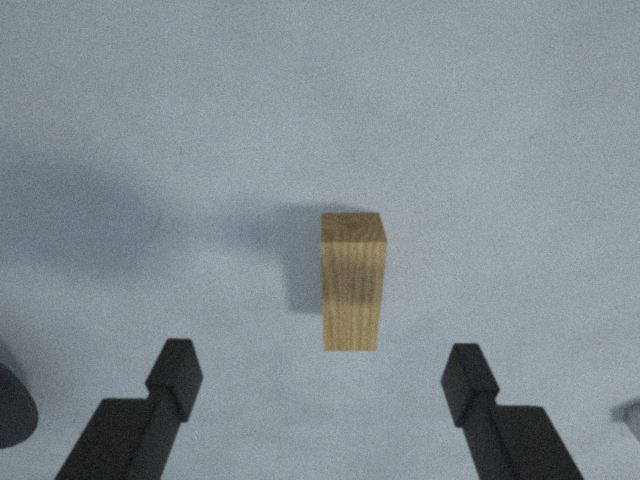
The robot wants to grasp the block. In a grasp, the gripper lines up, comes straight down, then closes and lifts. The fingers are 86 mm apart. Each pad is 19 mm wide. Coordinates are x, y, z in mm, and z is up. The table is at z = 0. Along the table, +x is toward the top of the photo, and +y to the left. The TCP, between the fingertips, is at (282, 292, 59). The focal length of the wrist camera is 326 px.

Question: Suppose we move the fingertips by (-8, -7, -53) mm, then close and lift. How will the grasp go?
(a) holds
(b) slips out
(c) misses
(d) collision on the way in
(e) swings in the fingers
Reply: a

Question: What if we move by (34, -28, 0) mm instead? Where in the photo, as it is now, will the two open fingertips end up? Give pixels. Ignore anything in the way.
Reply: (271, 286) and (568, 290)

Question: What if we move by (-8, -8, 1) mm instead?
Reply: (224, 376) and (464, 380)

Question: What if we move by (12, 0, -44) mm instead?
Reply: (225, 257) and (420, 260)

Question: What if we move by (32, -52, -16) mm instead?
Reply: (347, 259) and (605, 263)
